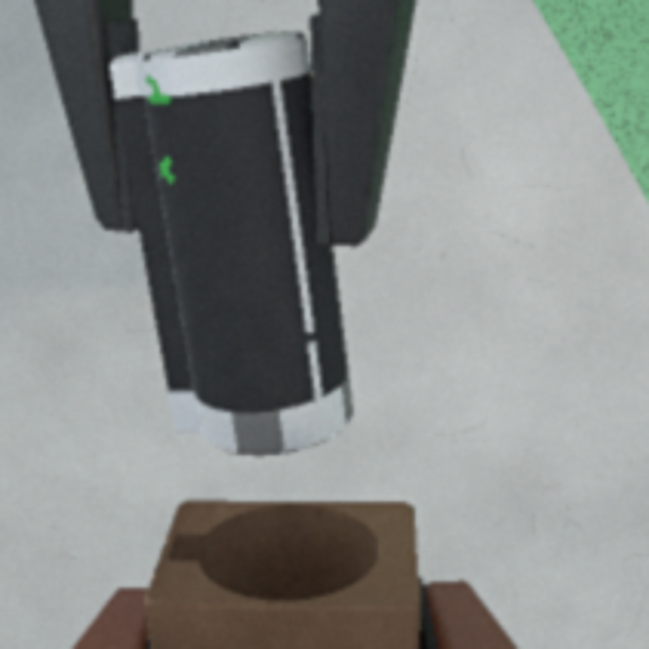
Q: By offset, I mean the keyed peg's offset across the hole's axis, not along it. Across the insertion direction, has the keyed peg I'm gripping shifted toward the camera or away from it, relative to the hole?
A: It has shifted away from the camera.

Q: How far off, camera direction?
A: 24.3 mm too far from the camera.

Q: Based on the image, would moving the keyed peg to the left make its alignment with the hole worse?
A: Yes

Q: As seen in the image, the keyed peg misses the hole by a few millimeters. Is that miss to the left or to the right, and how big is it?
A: To the left, 0.7 mm

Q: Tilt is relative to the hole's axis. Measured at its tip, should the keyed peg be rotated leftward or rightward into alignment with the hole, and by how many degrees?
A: Leftward, 5°

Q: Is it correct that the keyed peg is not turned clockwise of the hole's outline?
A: No

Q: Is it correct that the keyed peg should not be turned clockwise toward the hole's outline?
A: Yes
